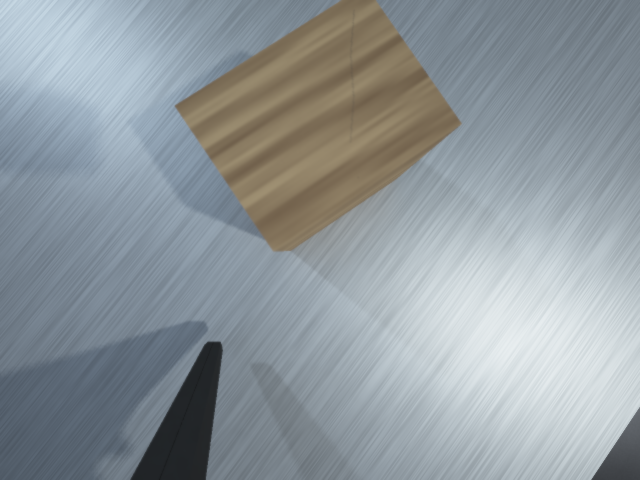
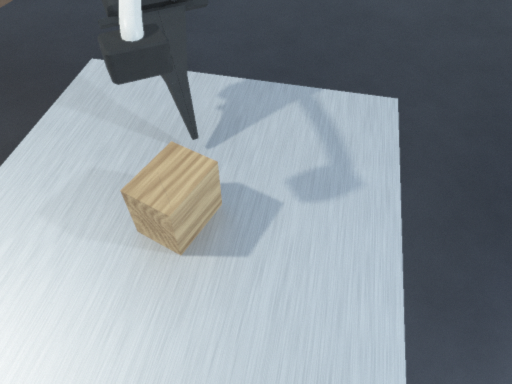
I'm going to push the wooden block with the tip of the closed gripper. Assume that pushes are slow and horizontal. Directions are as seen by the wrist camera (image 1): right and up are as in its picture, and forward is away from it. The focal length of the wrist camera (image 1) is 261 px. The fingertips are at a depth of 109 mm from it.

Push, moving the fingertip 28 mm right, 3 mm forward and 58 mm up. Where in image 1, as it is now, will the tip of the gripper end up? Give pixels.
(283, 204)

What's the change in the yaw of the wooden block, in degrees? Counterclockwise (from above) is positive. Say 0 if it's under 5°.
0
